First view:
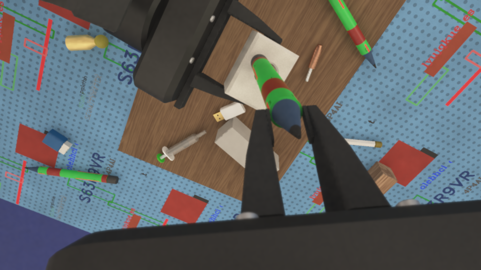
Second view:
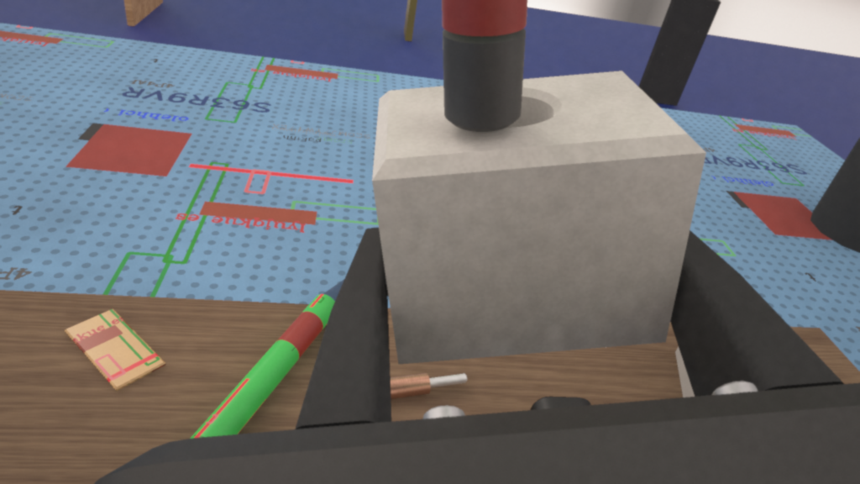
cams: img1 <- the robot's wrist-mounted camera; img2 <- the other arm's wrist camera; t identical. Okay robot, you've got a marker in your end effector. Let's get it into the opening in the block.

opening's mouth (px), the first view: (265, 74)
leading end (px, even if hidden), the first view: (259, 62)
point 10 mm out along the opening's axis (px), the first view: (267, 76)
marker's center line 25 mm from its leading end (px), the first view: (262, 68)
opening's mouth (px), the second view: (505, 105)
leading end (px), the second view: (482, 118)
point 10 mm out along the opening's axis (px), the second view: (505, 47)
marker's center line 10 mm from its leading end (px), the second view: (483, 55)
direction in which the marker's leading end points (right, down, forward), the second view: [0.03, 0.82, 0.58]
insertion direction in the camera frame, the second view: [0.07, 0.83, 0.56]
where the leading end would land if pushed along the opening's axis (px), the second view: (482, 128)
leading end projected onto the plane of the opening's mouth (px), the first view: (258, 62)
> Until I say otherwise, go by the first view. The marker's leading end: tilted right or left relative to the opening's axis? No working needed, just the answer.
right
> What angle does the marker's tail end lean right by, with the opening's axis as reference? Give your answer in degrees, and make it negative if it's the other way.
-2
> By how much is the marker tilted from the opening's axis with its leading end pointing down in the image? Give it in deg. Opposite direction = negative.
-1
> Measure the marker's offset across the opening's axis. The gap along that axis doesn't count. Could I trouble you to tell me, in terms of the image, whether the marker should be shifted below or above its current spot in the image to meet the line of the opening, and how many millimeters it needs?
Below, 9 mm
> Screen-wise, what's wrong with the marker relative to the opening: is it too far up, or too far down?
It's too far up on the screen.
